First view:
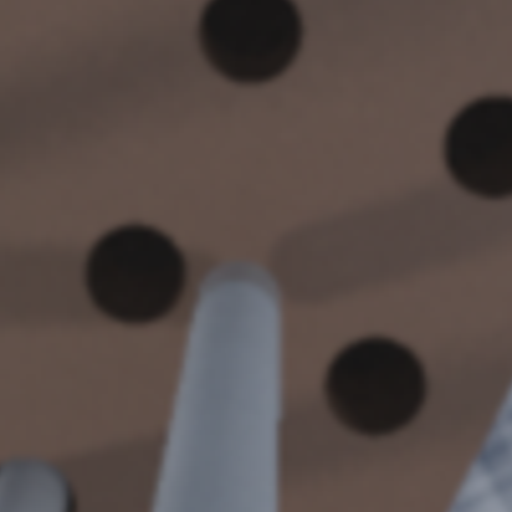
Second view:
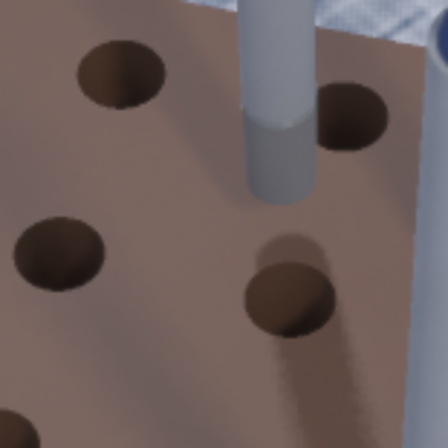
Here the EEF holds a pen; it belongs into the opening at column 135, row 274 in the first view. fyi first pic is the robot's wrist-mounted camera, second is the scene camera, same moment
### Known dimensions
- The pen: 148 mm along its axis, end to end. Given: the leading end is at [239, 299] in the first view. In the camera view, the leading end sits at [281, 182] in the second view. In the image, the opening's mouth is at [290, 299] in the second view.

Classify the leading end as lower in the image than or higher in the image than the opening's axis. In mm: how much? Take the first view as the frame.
1.1 mm lower
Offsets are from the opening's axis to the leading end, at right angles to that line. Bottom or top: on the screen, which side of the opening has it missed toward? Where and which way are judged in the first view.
bottom
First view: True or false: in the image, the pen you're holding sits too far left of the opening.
False
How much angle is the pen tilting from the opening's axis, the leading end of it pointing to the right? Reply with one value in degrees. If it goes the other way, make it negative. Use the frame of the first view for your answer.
1
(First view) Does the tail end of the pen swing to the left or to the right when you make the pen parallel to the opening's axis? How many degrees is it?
1° right
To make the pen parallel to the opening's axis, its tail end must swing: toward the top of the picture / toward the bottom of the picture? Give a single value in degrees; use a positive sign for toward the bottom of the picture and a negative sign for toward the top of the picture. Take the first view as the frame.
1
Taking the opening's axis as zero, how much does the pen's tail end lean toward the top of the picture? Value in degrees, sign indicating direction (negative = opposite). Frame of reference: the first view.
1
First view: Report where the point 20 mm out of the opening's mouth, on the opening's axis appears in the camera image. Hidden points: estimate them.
[126, 310]
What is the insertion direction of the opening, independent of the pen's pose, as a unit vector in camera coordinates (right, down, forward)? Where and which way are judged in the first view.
[0.07, -0.22, 0.97]
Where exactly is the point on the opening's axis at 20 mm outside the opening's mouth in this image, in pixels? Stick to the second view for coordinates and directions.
[289, 182]
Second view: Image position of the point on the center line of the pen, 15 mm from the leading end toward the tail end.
[278, 91]
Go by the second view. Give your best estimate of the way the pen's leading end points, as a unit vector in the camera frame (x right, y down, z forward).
[0.01, 0.43, 0.90]
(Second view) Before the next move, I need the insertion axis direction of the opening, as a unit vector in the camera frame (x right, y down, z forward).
[-0.01, 0.45, 0.90]
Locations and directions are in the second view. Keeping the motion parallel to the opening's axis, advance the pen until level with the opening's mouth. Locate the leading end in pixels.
[281, 224]
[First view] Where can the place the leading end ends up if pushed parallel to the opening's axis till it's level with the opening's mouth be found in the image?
[239, 286]
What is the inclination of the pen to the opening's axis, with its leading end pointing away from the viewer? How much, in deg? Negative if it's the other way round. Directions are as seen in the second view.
1
